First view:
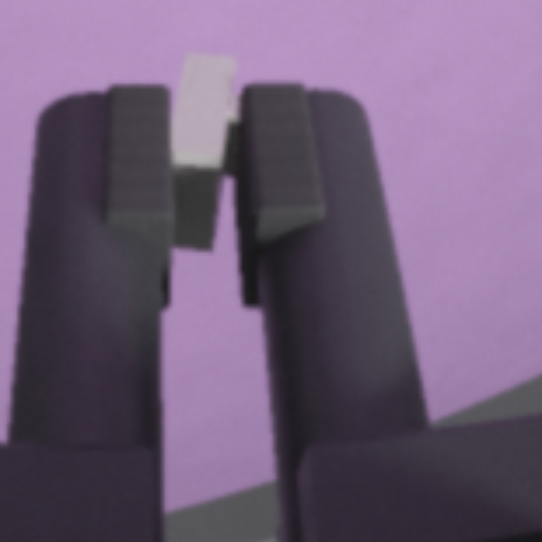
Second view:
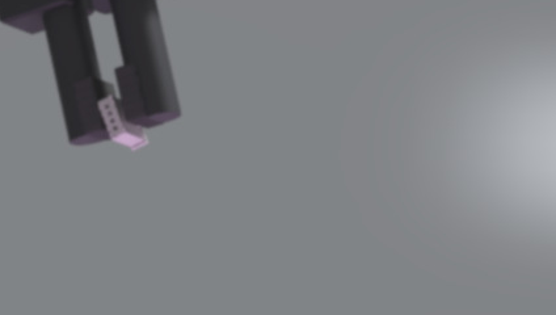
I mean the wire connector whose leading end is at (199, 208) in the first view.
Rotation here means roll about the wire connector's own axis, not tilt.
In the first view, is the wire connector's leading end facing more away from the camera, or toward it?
Away
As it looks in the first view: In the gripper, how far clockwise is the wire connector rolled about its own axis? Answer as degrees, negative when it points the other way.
10.1
